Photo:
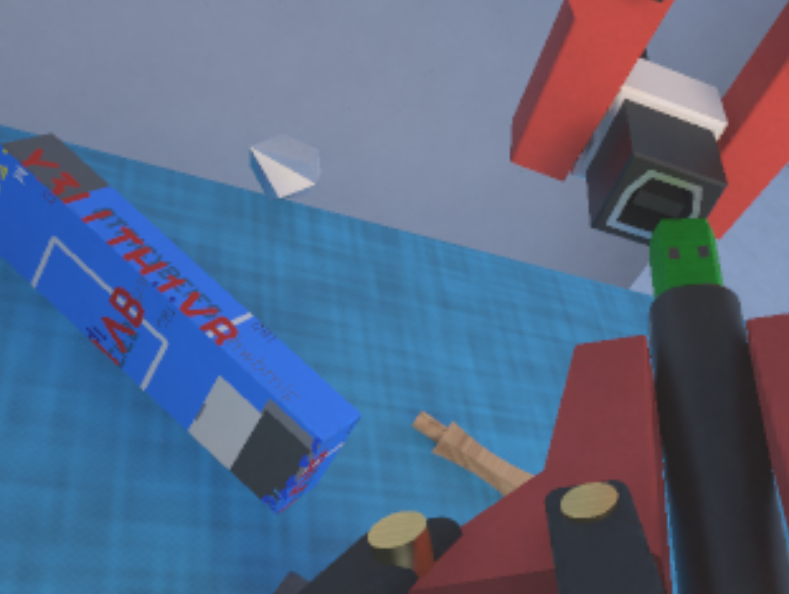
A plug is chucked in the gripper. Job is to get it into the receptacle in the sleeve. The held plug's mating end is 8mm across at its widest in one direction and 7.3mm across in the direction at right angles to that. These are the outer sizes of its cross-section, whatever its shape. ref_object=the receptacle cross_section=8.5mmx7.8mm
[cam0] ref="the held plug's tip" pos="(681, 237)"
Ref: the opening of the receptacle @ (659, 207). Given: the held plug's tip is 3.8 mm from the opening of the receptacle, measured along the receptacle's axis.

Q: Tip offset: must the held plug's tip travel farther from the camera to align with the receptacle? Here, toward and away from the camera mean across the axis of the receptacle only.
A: no
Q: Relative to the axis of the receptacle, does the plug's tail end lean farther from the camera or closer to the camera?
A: farther
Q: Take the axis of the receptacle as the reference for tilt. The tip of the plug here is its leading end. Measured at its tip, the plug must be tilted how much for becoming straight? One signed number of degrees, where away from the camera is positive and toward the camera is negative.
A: +10°
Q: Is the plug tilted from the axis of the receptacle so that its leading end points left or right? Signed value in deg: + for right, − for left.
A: 2
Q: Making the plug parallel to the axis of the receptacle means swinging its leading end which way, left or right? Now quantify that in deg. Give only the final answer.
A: left, 2 deg
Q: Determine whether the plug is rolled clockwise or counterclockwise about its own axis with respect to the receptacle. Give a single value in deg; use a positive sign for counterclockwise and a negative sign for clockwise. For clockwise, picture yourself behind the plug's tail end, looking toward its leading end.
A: 25
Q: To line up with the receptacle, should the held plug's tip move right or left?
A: left
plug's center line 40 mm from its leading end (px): (727, 539)
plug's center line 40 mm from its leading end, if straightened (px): (733, 498)
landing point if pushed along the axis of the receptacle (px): (678, 219)
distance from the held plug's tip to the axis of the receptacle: 3 mm
